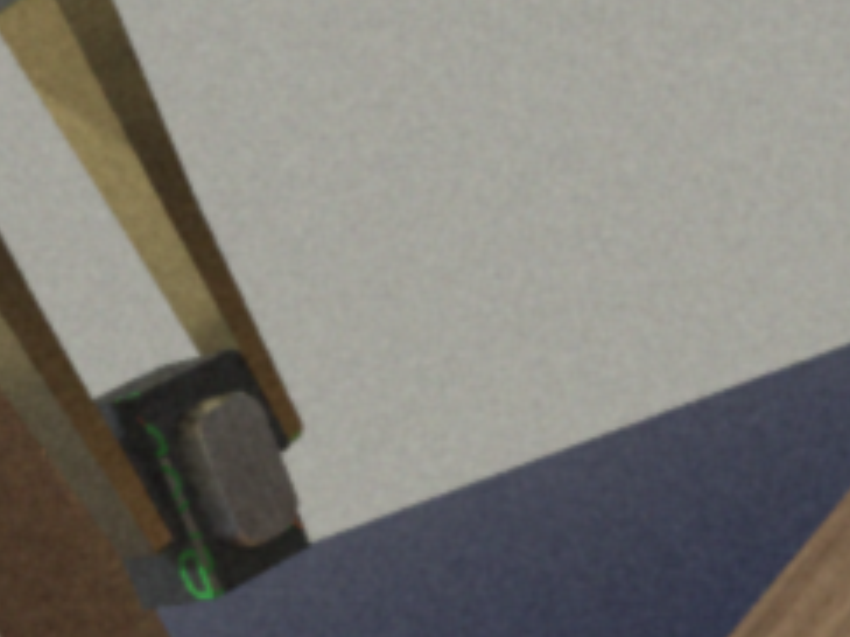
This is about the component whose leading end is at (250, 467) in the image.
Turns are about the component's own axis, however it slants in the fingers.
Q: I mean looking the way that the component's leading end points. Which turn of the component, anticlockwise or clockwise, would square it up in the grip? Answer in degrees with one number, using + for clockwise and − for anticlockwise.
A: 10

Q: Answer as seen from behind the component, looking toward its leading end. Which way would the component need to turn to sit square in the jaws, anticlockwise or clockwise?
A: Clockwise

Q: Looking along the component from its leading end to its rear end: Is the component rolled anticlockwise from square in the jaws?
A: No

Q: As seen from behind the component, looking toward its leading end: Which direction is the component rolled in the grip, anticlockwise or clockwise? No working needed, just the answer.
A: Anticlockwise
